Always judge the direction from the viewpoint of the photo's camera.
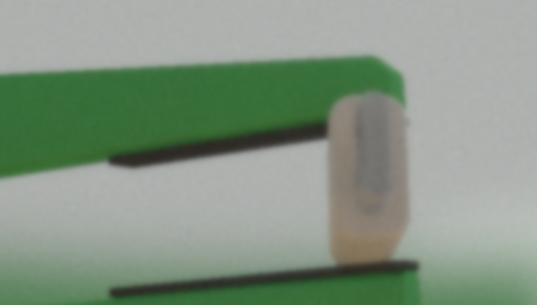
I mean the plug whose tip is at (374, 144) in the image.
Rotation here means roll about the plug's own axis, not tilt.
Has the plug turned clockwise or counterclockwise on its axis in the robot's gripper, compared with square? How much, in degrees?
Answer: clockwise, 2.1°
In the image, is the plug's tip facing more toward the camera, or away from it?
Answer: toward
